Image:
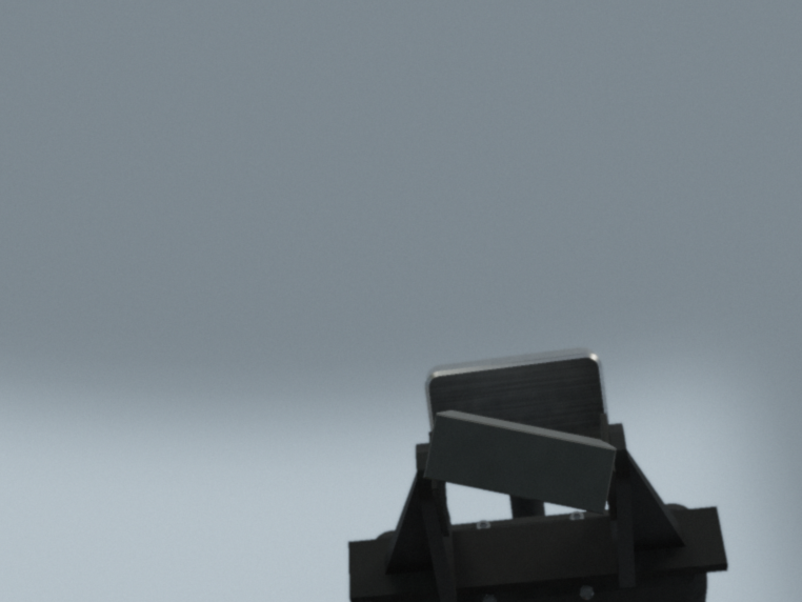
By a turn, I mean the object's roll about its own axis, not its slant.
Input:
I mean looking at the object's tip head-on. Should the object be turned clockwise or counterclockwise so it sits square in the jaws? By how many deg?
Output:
17° counterclockwise
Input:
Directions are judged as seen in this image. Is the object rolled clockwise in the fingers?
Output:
yes
